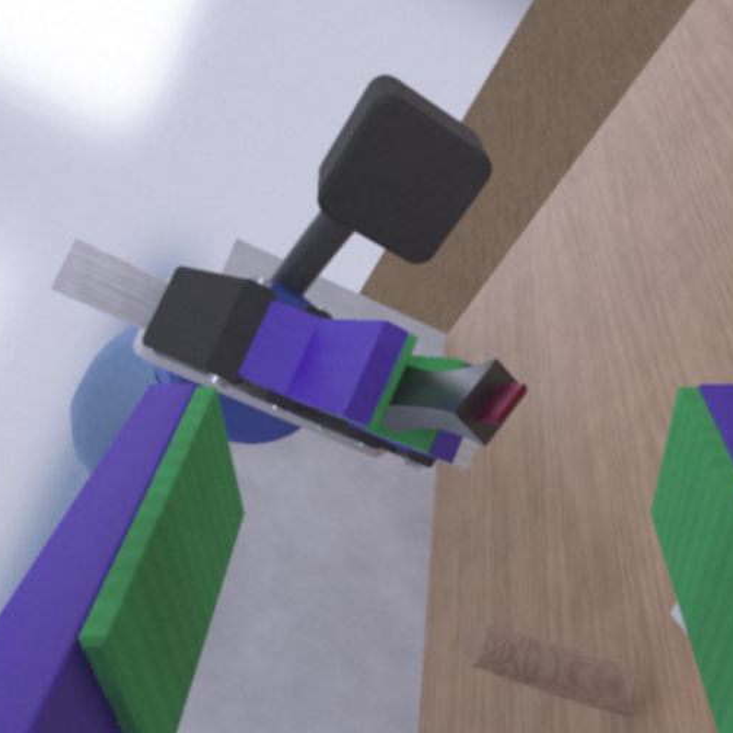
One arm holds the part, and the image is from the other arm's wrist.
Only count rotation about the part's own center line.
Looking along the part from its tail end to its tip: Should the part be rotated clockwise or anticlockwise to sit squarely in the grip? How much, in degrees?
clockwise, 19°
